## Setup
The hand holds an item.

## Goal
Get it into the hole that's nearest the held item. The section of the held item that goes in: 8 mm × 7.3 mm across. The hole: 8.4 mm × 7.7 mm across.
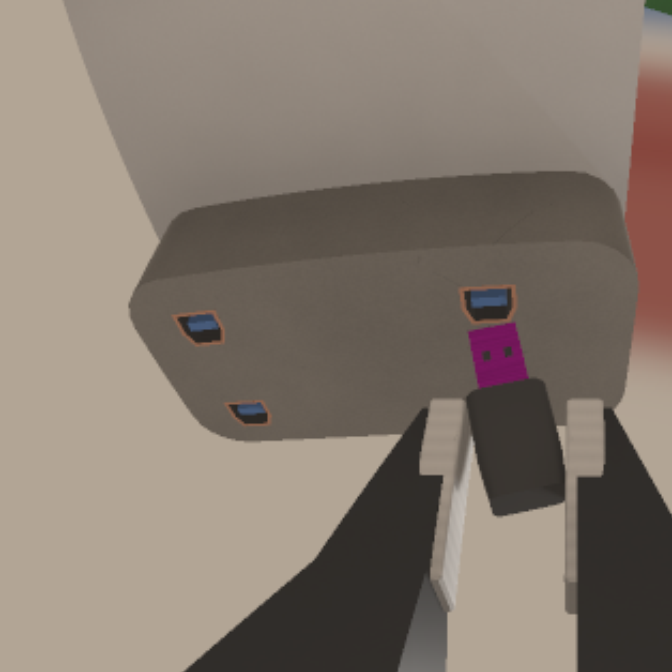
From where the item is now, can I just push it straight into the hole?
Not yet. Swing the item's tail end 10° to the left and 8° toward the viewer, pivoting on its tip. Move the item 0.7 mm to the left and 0.7 mm away from the viewer. Then guide it straight in.
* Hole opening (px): (489, 304)
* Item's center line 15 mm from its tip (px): (509, 414)
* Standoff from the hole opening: 8.8 mm
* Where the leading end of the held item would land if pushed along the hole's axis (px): (492, 302)
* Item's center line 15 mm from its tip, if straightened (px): (493, 408)
